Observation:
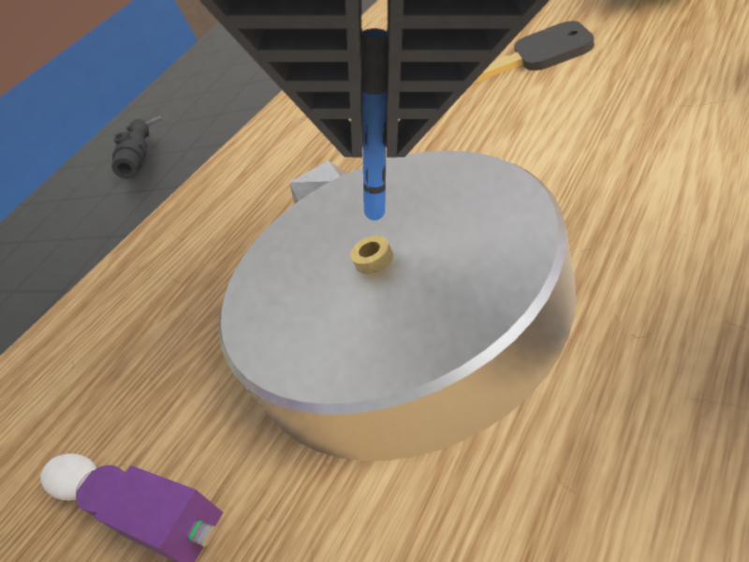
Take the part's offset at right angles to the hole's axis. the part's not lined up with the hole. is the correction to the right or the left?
to the left

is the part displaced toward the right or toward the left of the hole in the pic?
toward the right

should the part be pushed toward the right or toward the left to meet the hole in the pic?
toward the left

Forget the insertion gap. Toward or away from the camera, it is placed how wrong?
Too far away from the camera

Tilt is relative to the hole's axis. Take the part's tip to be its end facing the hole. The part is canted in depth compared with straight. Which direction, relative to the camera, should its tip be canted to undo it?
Toward the camera

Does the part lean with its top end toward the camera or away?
toward

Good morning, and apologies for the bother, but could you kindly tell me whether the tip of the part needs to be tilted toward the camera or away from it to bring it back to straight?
Toward

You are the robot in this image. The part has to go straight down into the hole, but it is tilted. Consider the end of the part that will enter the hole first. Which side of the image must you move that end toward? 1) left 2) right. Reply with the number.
2
